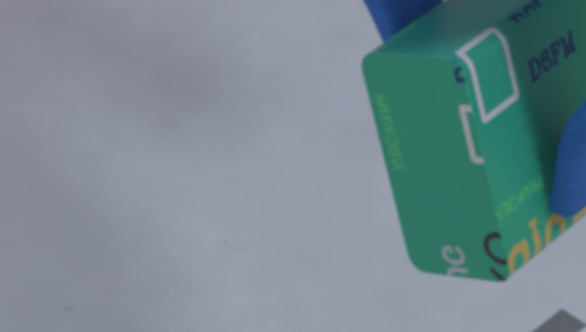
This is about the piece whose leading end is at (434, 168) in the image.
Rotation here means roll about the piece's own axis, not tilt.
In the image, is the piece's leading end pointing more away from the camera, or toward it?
Toward
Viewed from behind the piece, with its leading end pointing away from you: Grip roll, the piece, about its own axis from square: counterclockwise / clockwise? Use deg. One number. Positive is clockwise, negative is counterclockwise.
22.4
